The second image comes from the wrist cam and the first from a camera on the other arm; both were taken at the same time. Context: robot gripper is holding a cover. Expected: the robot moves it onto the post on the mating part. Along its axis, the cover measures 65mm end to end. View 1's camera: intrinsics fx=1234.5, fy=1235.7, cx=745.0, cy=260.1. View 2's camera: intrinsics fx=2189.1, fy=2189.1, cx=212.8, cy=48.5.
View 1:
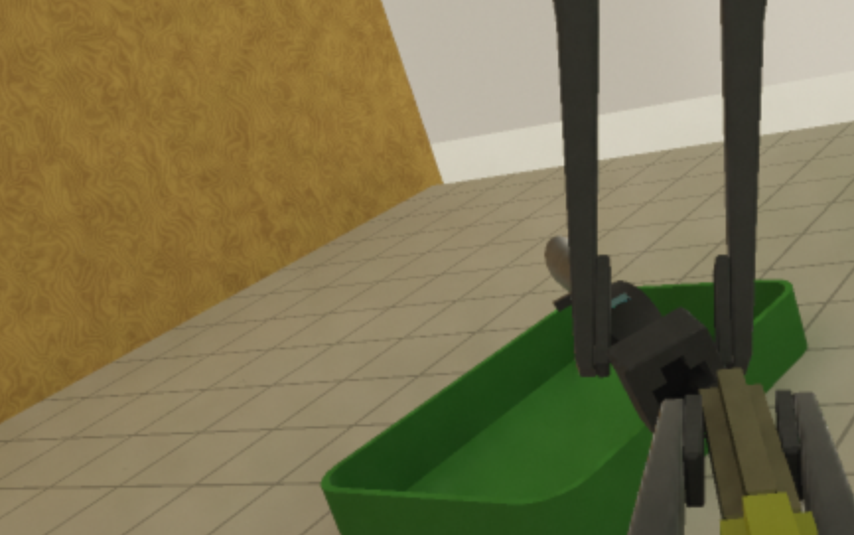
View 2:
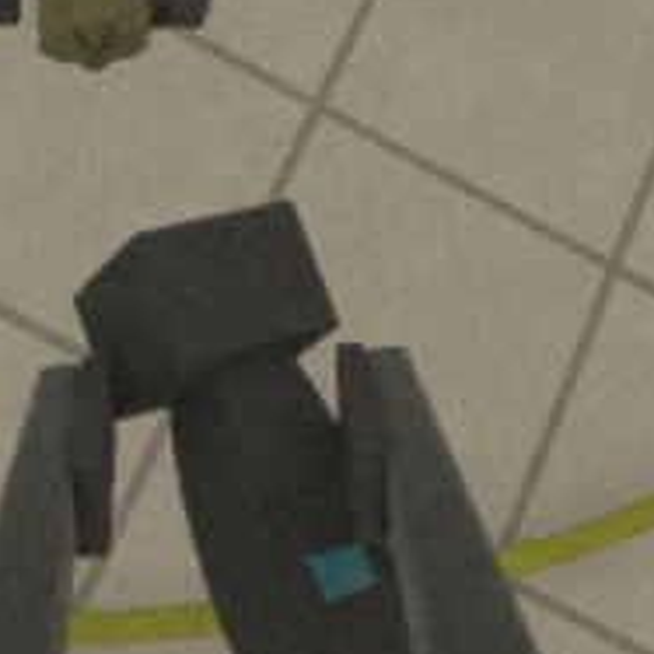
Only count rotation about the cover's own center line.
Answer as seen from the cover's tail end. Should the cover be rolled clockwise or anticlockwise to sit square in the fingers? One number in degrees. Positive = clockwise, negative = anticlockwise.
-25
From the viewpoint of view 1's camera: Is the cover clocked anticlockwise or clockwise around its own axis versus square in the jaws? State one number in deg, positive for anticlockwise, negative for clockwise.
25
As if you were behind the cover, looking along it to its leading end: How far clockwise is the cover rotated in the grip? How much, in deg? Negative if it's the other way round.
25
